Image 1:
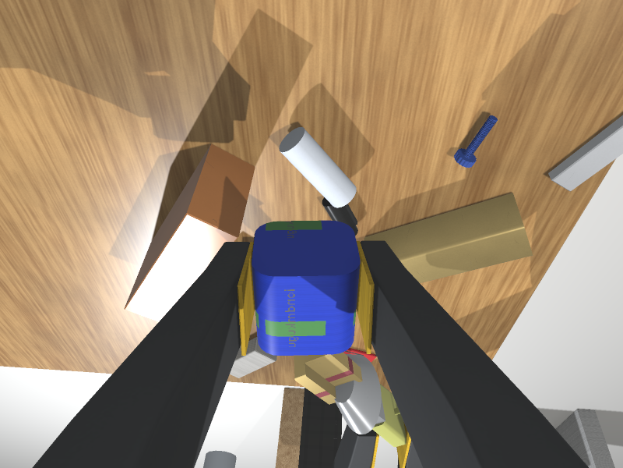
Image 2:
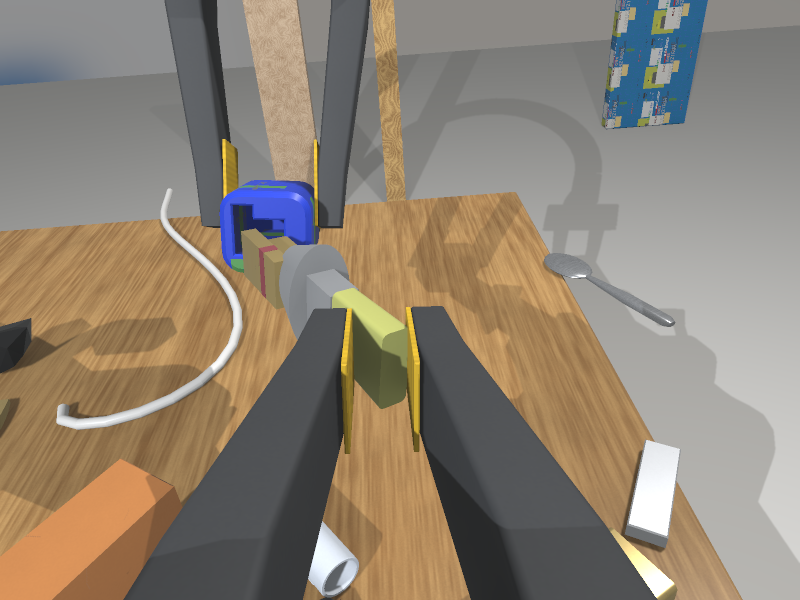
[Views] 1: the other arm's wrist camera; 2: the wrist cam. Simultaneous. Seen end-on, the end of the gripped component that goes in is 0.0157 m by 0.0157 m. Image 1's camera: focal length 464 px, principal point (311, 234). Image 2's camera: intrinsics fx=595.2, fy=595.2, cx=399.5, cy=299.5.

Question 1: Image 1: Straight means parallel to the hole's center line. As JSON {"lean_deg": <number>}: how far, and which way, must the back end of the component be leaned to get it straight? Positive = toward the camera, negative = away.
{"lean_deg": 14}
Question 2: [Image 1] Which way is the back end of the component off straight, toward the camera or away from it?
Away from the camera, by 14°.
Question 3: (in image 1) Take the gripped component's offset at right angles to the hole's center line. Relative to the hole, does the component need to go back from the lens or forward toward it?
Forward toward the lens, 2.8 mm.
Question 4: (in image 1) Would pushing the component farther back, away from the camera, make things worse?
Yes
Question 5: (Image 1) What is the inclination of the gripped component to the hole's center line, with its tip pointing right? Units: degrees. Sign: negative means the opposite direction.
-32
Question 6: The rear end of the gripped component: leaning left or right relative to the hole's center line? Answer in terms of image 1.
right
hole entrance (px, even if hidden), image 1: (298, 328)
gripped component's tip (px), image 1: (310, 353)
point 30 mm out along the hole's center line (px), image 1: (299, 386)
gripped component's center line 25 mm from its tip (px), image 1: (343, 379)
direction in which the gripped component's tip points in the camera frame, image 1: [-0.52, -0.58, -0.63]
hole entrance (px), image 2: (258, 230)
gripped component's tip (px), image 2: (264, 248)
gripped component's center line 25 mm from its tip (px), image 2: (298, 279)
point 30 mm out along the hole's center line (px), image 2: (241, 250)
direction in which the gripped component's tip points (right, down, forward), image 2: [-0.57, -0.44, 0.70]
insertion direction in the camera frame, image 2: [-0.05, -0.31, 0.95]
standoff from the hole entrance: 15.3 mm
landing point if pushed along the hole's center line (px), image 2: (271, 238)
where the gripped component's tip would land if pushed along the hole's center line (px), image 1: (311, 323)
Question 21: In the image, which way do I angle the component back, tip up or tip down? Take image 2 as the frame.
Tip down
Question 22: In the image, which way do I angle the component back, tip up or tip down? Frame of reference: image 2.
Tip down
